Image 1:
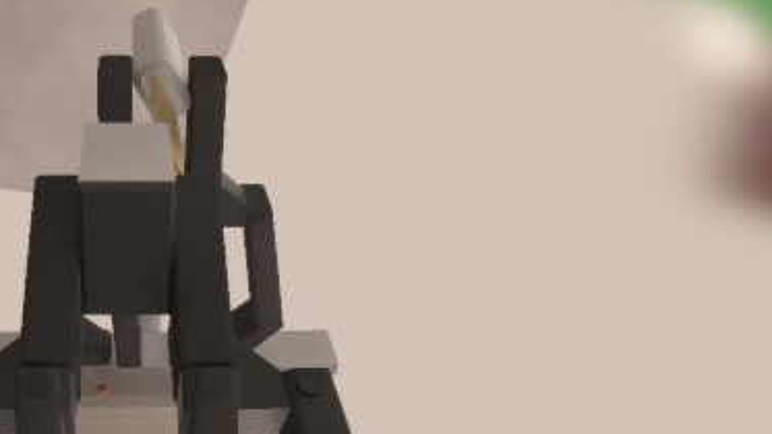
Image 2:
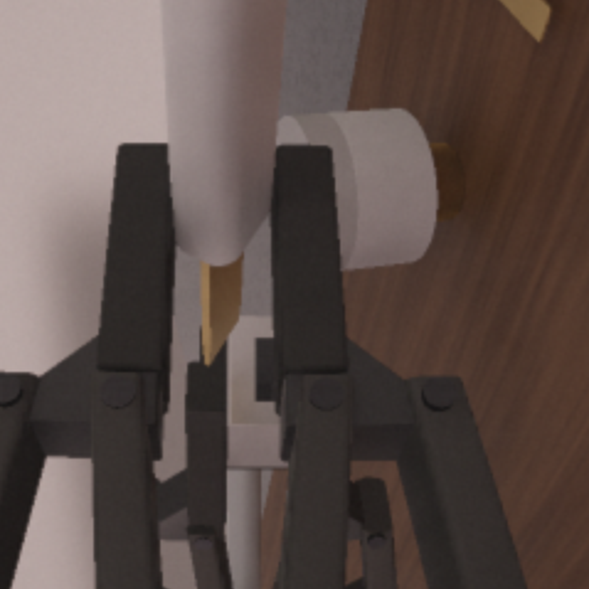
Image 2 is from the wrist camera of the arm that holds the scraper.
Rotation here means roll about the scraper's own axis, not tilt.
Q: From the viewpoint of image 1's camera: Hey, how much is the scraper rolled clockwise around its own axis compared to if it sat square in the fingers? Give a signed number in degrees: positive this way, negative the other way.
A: -29
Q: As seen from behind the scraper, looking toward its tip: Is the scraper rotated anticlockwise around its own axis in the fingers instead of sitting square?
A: No
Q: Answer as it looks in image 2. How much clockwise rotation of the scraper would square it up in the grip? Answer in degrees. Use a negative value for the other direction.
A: -29
